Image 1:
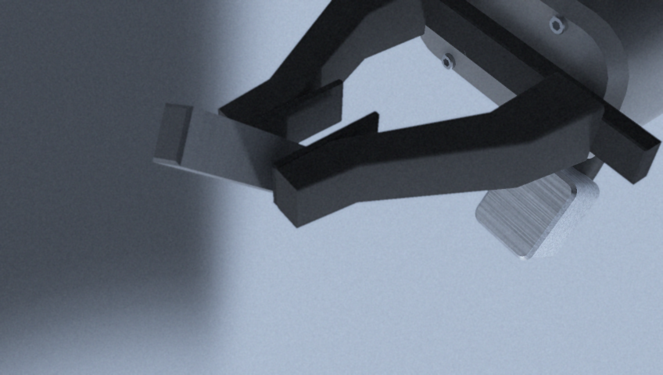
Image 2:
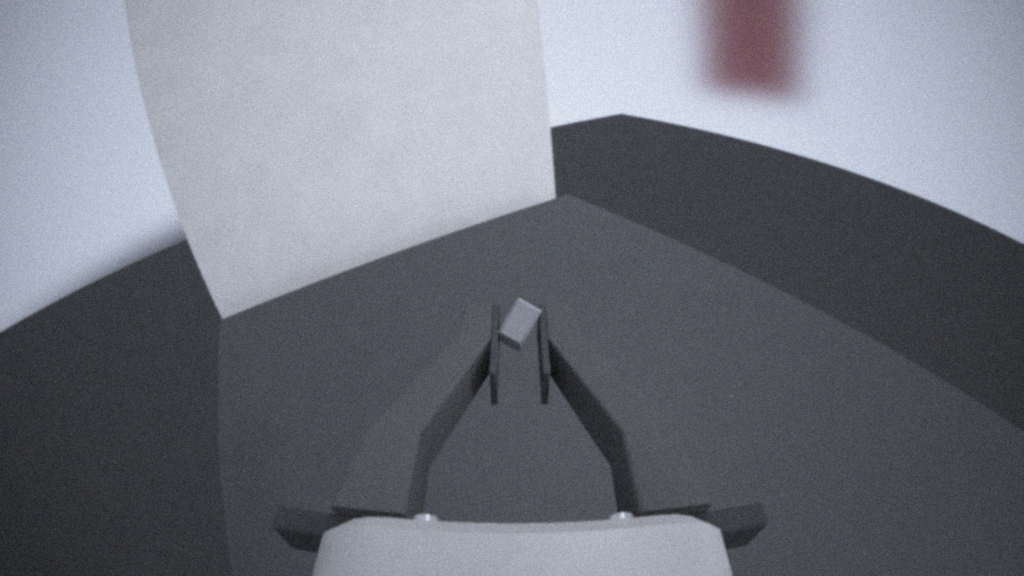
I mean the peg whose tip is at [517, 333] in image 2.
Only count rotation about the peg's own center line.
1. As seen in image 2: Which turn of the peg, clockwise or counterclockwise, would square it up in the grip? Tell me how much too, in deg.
counterclockwise, 30°
